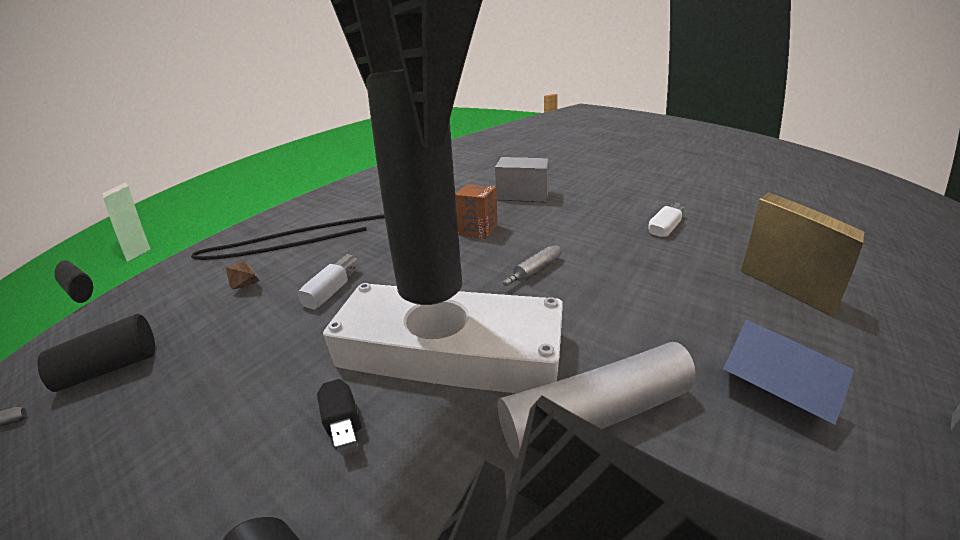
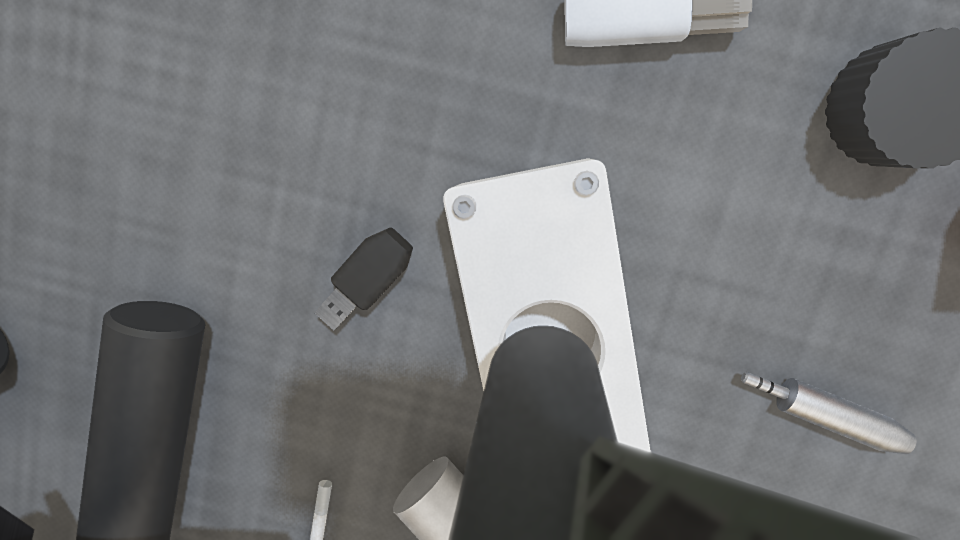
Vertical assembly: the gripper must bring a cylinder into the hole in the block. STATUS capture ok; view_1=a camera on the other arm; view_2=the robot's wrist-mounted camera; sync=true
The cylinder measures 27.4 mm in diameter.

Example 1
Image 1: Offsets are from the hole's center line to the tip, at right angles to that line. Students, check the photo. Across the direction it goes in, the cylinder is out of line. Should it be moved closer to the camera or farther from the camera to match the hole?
Farther
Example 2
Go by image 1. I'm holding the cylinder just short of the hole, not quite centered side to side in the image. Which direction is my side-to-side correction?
Rightward.
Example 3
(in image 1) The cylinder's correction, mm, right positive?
0.8 mm
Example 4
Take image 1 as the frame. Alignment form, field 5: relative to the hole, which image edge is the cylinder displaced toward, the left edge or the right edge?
Left edge
